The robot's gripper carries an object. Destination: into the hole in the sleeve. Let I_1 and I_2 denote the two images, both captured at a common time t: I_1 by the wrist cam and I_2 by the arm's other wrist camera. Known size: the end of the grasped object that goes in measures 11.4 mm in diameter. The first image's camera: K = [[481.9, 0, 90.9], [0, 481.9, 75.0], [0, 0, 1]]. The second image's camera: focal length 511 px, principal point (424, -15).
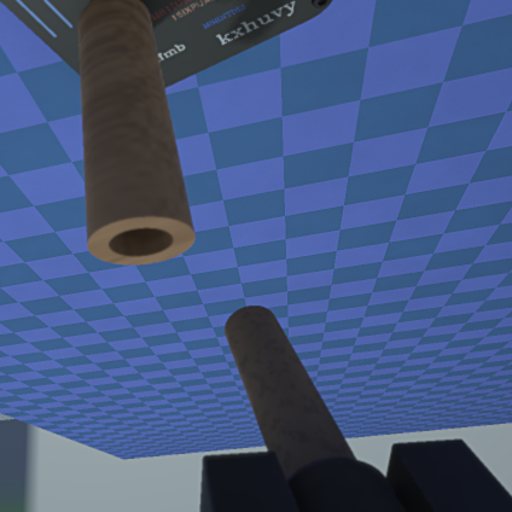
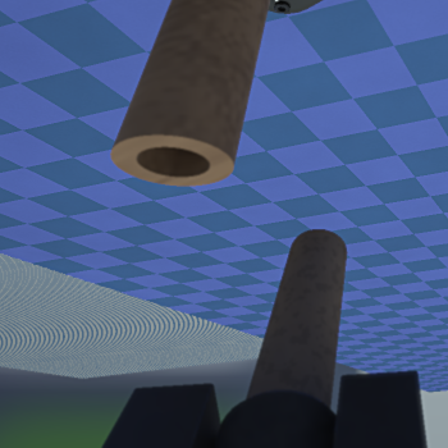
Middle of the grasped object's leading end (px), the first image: (250, 327)
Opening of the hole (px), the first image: (141, 242)
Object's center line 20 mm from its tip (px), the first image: (296, 425)
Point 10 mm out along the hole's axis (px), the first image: (148, 301)
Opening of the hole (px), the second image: (174, 162)
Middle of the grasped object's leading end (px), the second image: (318, 252)
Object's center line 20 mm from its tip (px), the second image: (298, 356)
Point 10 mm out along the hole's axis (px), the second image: (155, 224)
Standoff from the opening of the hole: 9.2 mm
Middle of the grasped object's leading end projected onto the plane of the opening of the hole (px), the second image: (323, 202)
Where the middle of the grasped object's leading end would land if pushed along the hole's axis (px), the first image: (238, 280)
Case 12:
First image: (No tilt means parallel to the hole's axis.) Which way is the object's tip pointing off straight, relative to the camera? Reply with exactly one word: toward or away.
away
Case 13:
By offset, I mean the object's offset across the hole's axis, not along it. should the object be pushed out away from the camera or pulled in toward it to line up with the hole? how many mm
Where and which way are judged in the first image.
pulled in toward the camera, 24.7 mm
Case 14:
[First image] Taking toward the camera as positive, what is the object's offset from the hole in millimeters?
-24.7 mm
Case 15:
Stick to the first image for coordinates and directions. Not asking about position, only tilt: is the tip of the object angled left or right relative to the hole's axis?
Left
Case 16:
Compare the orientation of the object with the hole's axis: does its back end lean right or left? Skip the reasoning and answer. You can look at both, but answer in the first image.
Right
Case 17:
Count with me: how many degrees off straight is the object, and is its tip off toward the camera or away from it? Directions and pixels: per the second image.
29.1 degrees, away from the camera.
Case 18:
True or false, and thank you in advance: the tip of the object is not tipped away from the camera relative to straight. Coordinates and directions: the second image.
False
